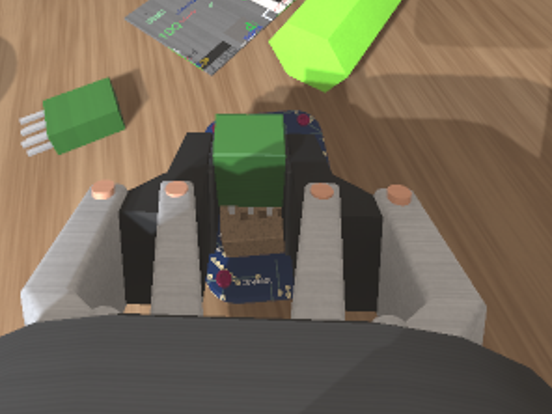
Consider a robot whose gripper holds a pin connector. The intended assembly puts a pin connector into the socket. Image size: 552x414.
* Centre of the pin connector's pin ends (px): (250,202)
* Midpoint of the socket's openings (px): (261,204)
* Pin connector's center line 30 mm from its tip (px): (249,140)
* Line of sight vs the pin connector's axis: 26.6°
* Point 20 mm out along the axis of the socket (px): (257,165)
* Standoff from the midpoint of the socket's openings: 0.5 mm
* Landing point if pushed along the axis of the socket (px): (250,203)

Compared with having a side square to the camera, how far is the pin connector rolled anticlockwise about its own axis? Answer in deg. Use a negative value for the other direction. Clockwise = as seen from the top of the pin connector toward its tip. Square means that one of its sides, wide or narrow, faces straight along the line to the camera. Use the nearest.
-1.3

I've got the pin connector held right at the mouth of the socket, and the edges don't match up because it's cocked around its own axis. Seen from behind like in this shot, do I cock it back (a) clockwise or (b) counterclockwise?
b

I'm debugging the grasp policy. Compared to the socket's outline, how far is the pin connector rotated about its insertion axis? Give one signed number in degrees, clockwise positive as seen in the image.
4.9°

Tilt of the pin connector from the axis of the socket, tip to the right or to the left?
Left
